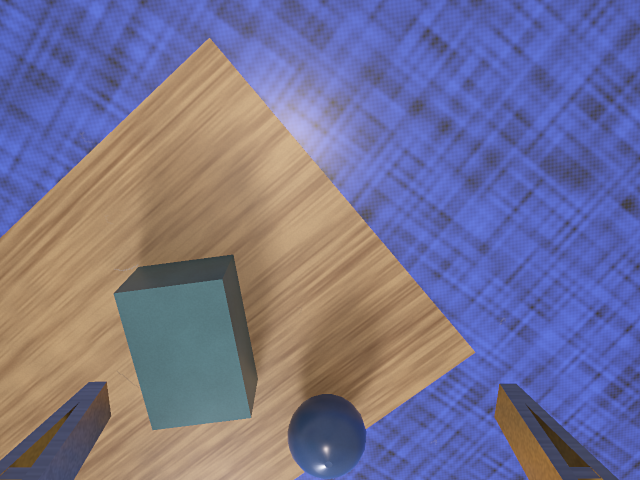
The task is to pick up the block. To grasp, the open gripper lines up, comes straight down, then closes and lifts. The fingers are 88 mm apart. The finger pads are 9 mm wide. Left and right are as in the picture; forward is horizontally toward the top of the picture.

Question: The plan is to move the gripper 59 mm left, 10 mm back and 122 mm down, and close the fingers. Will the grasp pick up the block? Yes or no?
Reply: No
